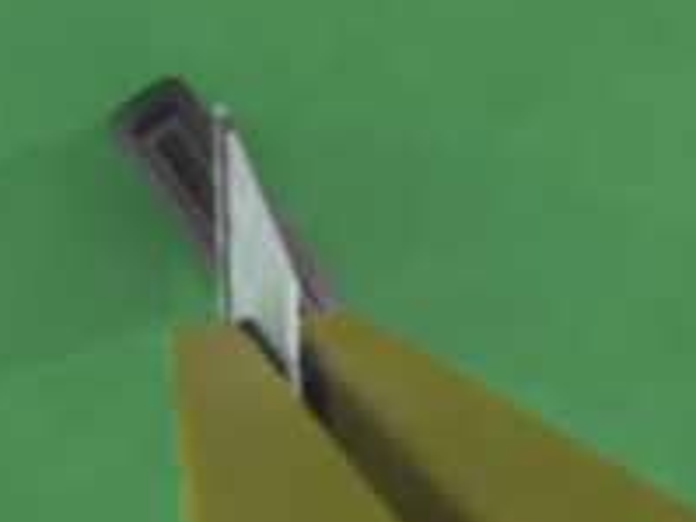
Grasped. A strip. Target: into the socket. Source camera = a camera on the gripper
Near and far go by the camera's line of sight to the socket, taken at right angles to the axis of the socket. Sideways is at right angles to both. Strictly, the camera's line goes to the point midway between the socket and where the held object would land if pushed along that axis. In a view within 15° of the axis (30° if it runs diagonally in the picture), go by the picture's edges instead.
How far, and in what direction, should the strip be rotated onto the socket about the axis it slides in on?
33 degrees counterclockwise
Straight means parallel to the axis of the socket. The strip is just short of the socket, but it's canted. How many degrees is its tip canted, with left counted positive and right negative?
-2°
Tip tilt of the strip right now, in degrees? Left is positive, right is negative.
-2°
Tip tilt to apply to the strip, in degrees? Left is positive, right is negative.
+2°
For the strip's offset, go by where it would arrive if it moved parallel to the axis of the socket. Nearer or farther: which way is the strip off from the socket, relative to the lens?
Nearer
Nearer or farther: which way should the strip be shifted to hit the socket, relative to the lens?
Farther
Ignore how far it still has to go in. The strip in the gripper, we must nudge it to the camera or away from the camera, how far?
Away from the camera, 2.3 mm.
